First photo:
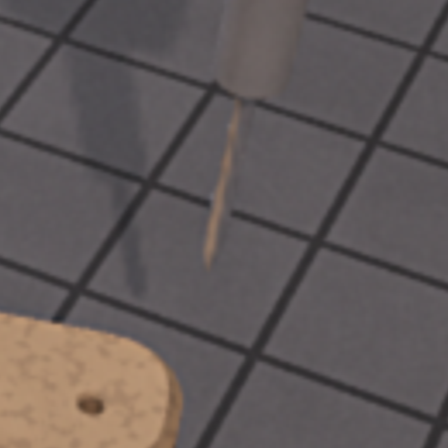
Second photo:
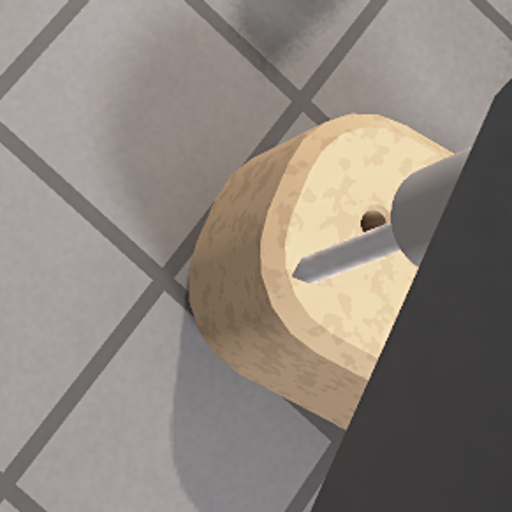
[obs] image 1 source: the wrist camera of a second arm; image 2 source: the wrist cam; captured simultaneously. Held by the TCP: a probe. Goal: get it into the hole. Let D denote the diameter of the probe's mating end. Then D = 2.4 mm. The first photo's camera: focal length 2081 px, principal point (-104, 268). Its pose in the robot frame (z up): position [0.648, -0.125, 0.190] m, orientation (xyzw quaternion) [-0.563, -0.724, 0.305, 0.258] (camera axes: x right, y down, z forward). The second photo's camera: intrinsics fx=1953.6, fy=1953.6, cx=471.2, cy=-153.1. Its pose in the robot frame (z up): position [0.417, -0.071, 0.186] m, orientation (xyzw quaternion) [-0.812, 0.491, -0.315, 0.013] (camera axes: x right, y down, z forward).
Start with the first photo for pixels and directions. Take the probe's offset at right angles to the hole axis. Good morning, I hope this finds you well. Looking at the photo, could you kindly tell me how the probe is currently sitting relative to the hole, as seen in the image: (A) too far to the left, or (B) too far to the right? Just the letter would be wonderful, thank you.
B
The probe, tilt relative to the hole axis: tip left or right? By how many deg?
Left, 1.7 deg
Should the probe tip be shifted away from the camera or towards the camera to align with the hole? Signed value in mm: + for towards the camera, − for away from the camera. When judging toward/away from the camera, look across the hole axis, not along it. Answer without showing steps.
+12.2
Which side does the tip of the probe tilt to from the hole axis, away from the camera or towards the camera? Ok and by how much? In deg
Towards, 1.1 deg
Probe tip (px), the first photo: (207, 270)
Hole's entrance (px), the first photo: (92, 403)
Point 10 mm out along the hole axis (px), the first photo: (100, 340)
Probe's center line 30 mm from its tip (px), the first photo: (254, 56)
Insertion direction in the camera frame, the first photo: [-0.03, 0.73, 0.68]
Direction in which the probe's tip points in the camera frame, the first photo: [-0.06, 0.74, 0.67]
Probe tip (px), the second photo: (293, 275)
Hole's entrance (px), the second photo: (376, 223)
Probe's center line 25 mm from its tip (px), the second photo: (423, 226)
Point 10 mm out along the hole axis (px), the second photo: (426, 204)
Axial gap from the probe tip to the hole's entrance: 11.7 mm
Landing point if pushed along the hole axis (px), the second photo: (239, 295)
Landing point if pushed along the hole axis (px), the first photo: (194, 343)
